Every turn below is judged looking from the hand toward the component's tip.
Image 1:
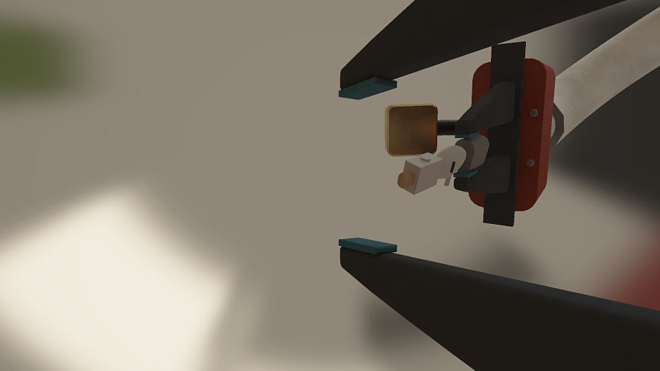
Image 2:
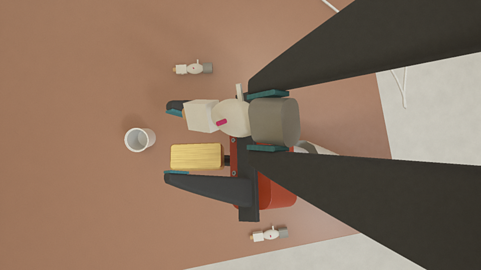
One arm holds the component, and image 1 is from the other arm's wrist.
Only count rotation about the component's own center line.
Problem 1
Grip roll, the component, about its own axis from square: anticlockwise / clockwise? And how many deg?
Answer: anticlockwise, 18.2°

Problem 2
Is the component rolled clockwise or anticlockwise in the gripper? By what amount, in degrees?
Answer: anticlockwise, 18.2°

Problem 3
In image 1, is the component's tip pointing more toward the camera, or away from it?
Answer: toward

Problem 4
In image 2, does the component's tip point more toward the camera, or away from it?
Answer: away
